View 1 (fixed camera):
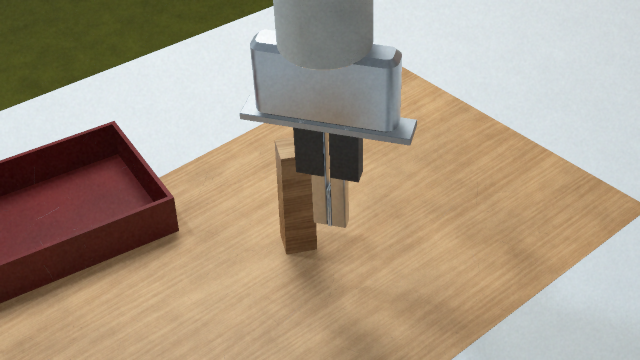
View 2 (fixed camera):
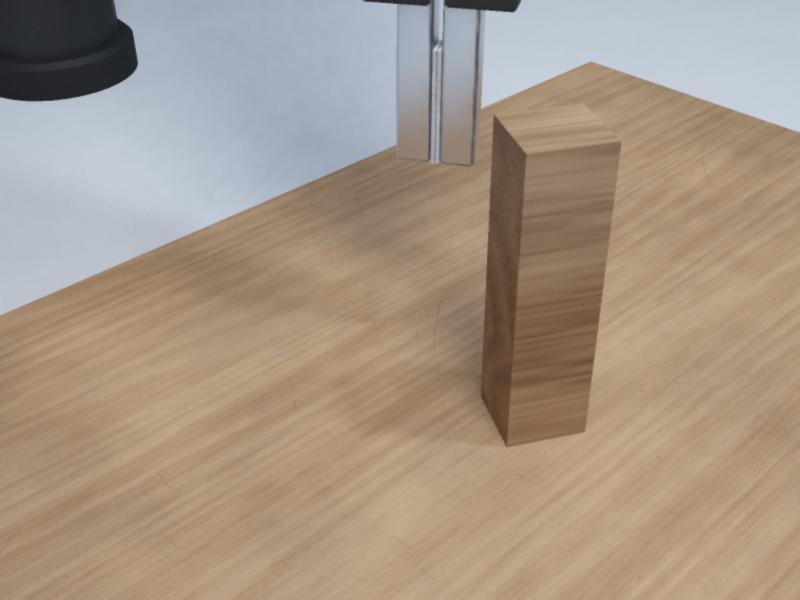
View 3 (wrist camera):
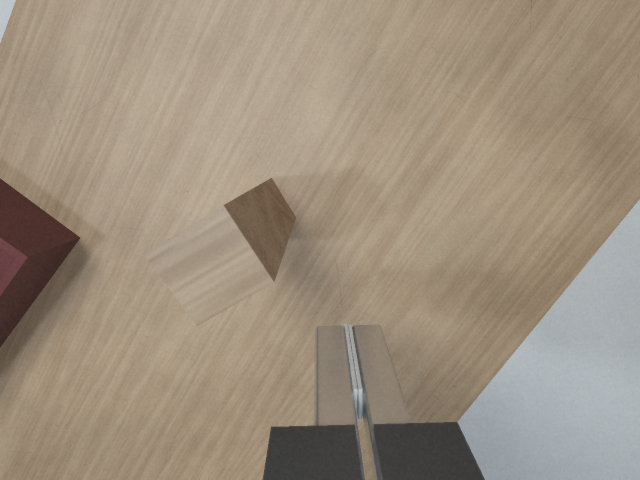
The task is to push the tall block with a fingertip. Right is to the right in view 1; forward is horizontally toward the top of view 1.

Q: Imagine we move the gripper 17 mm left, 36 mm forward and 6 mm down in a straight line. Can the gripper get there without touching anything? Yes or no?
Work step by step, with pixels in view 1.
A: Path of the gripper's tip: (331, 221) to (309, 197)
Height above the table: 71 mm to 65 mm
After 34 mm, a finger hits the tall block at (299, 192).
Answer: No
